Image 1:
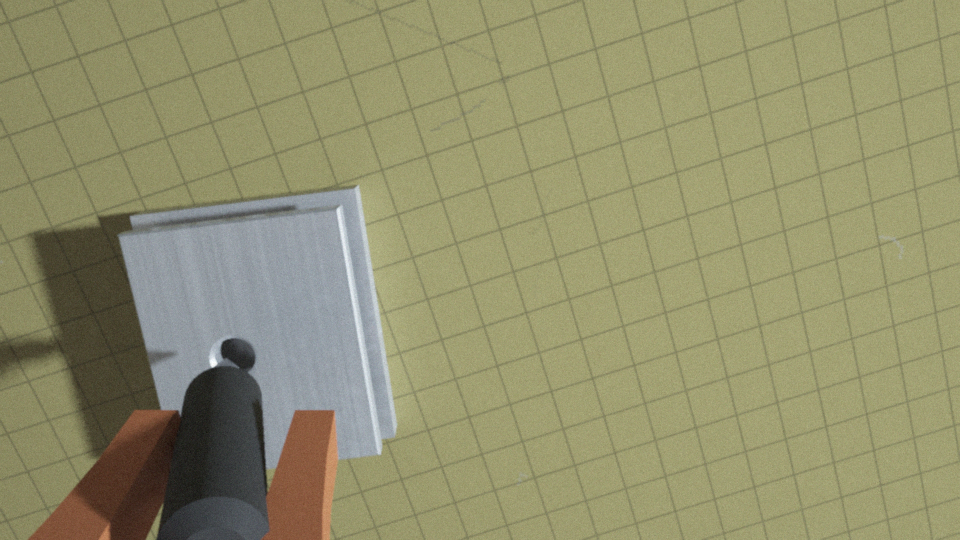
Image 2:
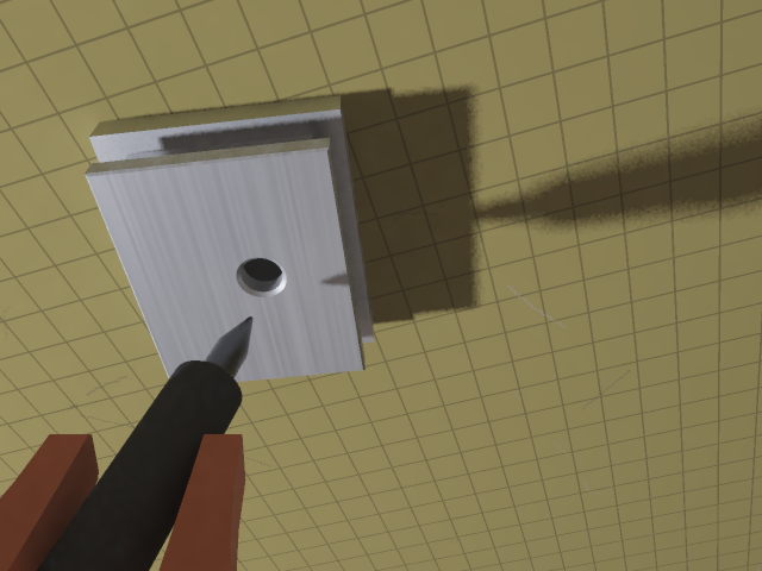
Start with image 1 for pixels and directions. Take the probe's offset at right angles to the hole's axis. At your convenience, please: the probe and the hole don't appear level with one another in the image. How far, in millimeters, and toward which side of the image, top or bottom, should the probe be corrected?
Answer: Toward the bottom, 2.5 mm
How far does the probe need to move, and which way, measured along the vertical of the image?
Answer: 2.5 mm toward the bottom
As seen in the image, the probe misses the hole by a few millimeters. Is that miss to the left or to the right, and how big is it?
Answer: To the right, 1.1 mm
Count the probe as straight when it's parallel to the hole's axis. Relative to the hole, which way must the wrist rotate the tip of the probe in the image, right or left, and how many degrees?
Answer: Right, 15 degrees
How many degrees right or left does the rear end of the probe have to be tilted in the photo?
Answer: 15° left.
